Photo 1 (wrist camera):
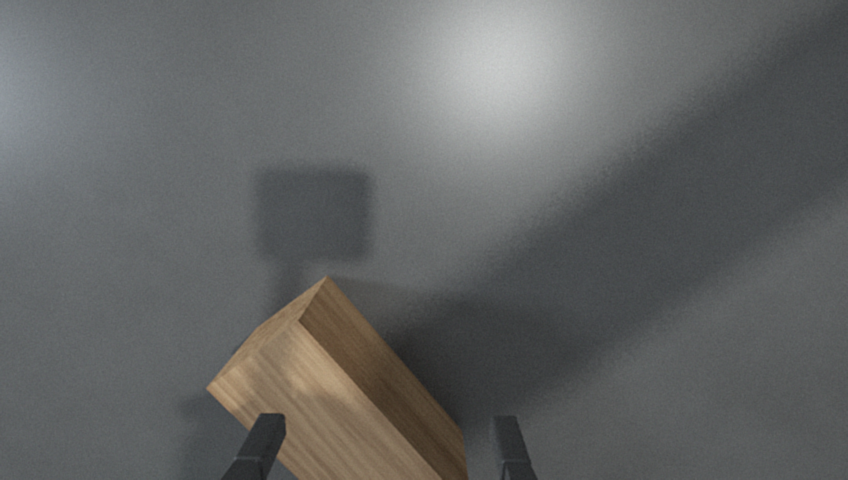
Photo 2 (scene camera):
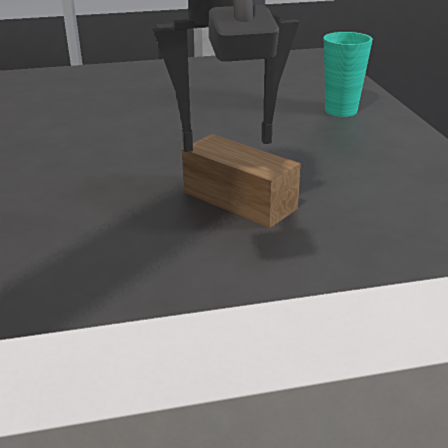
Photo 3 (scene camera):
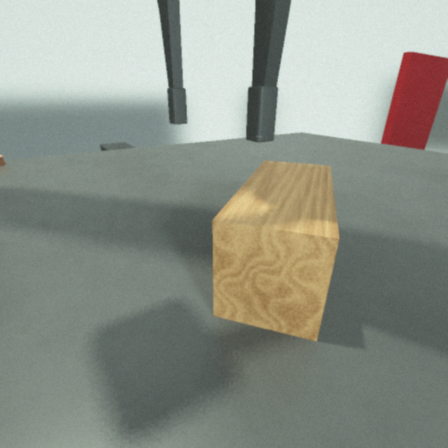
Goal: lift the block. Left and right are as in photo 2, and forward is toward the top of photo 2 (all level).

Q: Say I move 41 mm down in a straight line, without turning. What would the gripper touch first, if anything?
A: The block
